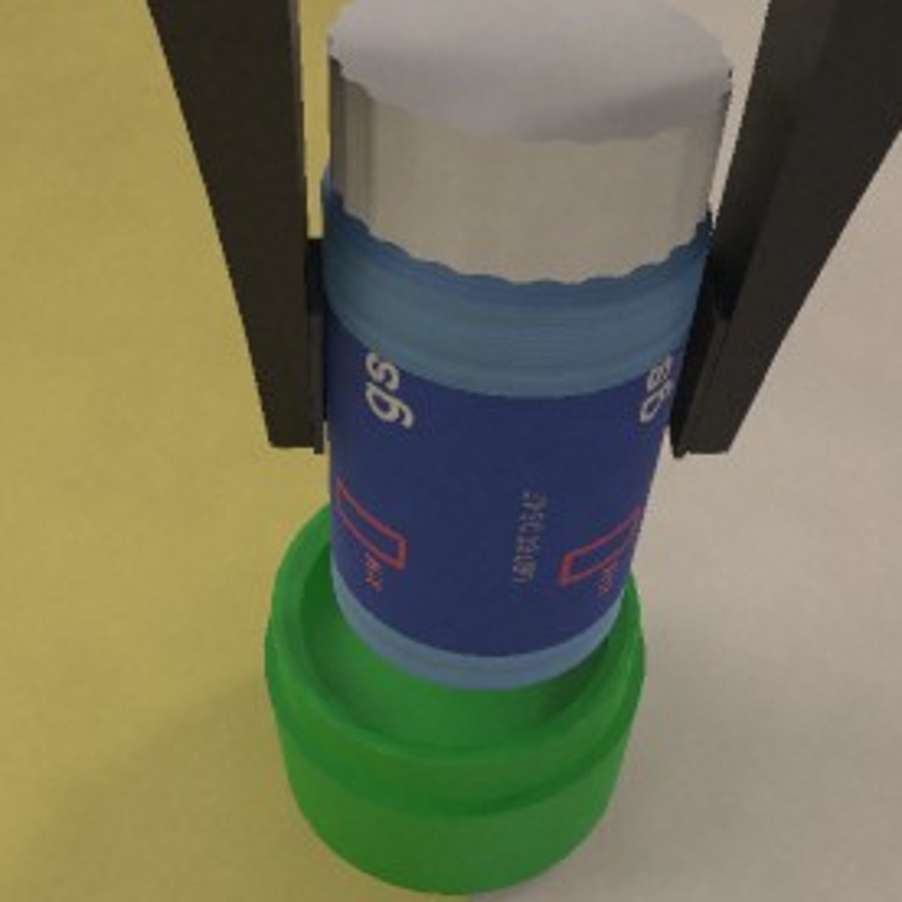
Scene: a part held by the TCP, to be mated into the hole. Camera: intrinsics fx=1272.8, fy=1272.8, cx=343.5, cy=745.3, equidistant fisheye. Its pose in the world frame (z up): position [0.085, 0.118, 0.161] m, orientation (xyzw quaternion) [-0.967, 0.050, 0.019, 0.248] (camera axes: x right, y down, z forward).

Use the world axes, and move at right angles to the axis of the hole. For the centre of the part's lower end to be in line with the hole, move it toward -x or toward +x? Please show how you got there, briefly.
Move to the right ≈ -2.4 mm, along [0.99, -0.16, 0.00]
Move away from the viewer ≈ 5.8 mm, along [0.16, 0.99, 0.00]
x: -2.4 × 0.99 + 5.8 × 0.16 = -1.4 mm
=> -x
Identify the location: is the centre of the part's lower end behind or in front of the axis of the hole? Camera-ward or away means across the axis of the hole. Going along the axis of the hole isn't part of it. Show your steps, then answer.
Bottom at x=476, y=580, hole at x=455, y=598
Gap along the axis ≈ 12.0 mm
Pushed straight in, it lands at x=474, y=639
Its miss has a component of 40.2 px toward the viewer
Scale that way ≈ 6.88 px/mm
Offset = 40.2 / 6.88 = 5.8 mm
=> In front
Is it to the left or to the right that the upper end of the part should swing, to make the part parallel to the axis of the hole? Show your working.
Bottom at x=476, y=580
50 mm back along its center line: x=516, y=203
If it were straight, that would be at x=489, y=219
The difference has a component of 28.0 px to the right
At about 12.32 px/mm, that's 28.0 / 12.32 = 2.3 mm
Its upper end leans asin(2.3 / 50) = 3° that way, so its bottom points to the left
=> Left
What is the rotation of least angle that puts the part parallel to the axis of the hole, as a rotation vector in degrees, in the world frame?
[2, -3, 0]
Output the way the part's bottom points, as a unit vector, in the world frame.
[-0.05, -0.04, -1.00]
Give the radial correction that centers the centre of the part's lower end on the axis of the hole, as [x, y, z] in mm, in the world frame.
[-1.4, 6.2, 0.0]
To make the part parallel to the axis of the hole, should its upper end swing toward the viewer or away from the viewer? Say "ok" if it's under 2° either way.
Toward
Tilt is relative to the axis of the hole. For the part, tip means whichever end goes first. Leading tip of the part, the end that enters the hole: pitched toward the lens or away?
Toward the lens
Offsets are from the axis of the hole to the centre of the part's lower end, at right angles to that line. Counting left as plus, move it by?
2.4 mm
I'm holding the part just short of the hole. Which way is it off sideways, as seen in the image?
Right.
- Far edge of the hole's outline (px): x=459, y=479
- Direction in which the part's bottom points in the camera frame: [0.01, 0.52, 0.85]
